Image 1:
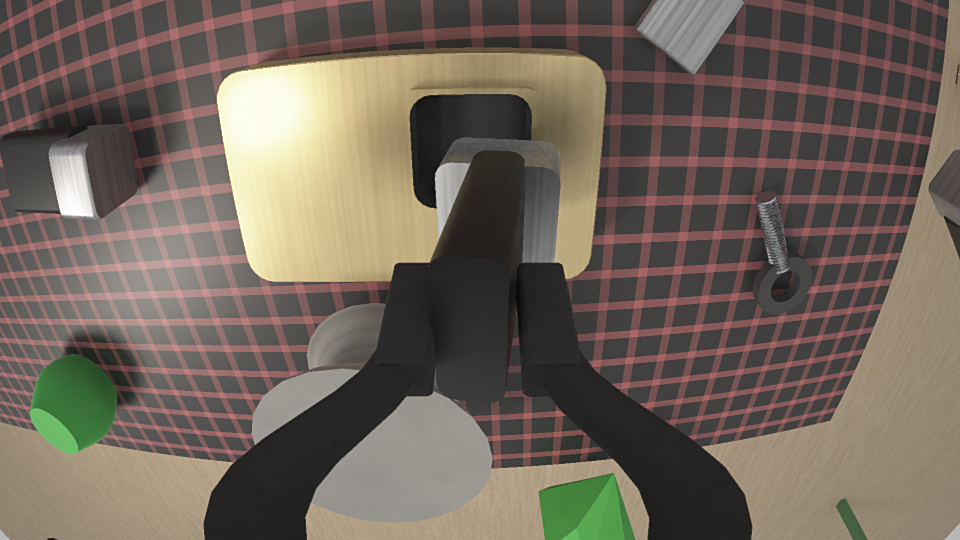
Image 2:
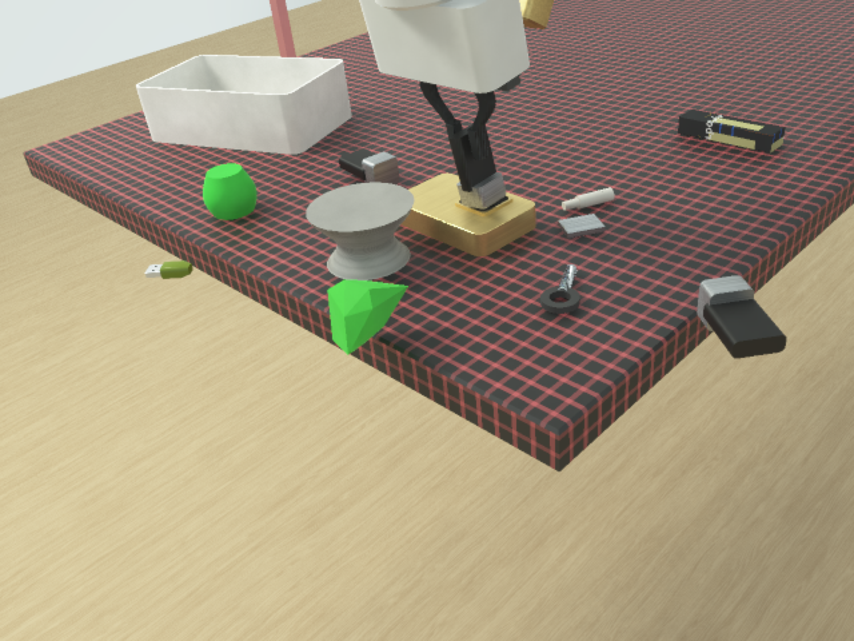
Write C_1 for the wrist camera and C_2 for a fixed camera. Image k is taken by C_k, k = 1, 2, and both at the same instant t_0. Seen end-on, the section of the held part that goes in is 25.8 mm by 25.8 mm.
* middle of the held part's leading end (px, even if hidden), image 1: (504,187)
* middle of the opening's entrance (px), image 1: (471,152)
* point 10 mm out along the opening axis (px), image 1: (470,165)
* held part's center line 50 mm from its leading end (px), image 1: (473,322)
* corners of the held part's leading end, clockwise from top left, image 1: (452,137), (558,142), (552,234), (456,228)
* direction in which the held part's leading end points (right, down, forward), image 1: [0.14, -0.56, 0.82]
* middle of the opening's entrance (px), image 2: (483,199)
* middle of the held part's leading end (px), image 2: (484,200)
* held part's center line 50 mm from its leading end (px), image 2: (468,135)
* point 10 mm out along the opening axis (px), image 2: (483,187)
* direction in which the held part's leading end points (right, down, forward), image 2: [0.27, 0.83, 0.49]
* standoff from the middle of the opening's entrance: 5 mm
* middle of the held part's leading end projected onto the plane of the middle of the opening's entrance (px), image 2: (484,206)
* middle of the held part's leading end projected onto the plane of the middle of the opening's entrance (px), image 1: (503,180)
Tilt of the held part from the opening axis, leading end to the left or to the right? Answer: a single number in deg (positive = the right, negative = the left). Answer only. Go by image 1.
+9
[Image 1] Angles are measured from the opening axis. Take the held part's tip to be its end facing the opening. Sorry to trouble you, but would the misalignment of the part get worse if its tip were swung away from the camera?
No
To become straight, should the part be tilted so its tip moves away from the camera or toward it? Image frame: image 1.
It should be tilted so its tip moves away from the camera.
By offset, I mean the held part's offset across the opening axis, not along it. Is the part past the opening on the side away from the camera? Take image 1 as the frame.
Yes
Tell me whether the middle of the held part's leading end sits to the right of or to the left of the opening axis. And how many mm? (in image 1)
right, 7 mm
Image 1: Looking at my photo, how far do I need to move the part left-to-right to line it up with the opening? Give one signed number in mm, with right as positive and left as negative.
-7 mm
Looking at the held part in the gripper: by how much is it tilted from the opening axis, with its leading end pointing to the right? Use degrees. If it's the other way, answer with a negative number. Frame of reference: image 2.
+10
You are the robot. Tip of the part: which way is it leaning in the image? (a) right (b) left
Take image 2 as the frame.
a
